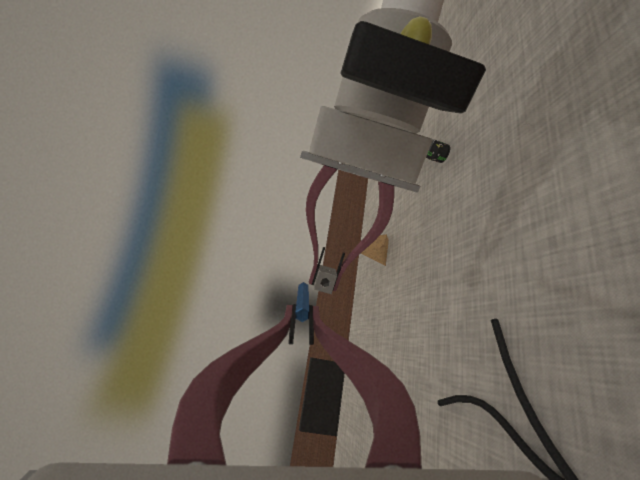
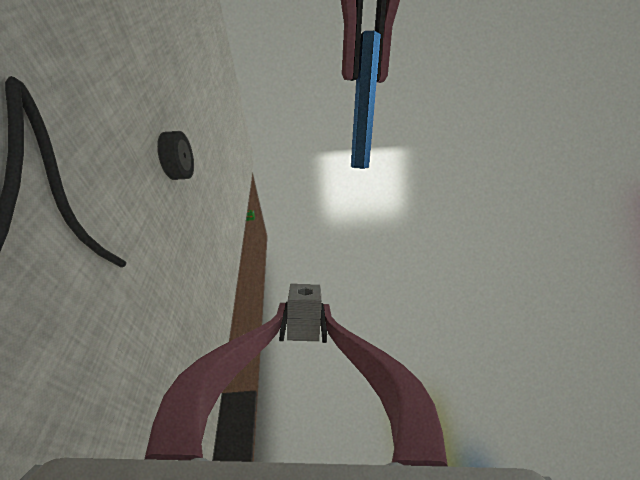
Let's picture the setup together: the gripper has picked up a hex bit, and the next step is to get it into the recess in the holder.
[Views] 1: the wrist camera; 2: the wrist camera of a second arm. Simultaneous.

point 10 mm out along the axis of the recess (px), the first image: (325, 286)
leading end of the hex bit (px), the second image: (359, 168)
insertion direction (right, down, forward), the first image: [0.00, -0.16, 0.99]

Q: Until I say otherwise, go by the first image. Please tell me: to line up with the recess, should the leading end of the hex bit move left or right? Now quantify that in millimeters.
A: right, 16.6 mm

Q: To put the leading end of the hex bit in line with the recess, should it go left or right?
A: right
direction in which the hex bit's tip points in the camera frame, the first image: [-0.02, -0.14, 0.99]

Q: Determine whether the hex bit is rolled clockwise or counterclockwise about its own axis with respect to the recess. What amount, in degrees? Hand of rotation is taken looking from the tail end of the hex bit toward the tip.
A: Can't tell exactly from this view: somewhere between 1.0 degrees clockwise and 27.0 degrees counterclockwise. I'd look again from closer, or from another side.

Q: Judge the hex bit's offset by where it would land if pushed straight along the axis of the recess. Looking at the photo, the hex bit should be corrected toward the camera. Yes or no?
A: No
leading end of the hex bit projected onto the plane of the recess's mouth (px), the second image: (347, 303)

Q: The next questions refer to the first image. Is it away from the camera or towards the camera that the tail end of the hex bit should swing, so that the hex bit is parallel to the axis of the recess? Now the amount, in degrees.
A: away, 1.5 degrees

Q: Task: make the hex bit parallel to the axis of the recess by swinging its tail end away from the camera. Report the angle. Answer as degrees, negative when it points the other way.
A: 1.5
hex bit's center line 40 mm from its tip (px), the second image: (367, 58)
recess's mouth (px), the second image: (305, 291)

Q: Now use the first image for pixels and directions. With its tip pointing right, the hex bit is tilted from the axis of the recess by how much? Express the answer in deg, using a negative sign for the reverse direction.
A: -1.7

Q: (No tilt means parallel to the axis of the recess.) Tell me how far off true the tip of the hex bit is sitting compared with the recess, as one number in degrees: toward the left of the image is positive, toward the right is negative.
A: 1.7°
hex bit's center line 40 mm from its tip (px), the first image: (302, 309)
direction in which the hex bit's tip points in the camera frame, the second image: [-0.03, 0.95, 0.32]
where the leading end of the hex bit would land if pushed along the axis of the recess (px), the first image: (306, 264)
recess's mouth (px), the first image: (325, 282)
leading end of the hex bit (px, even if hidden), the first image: (303, 287)
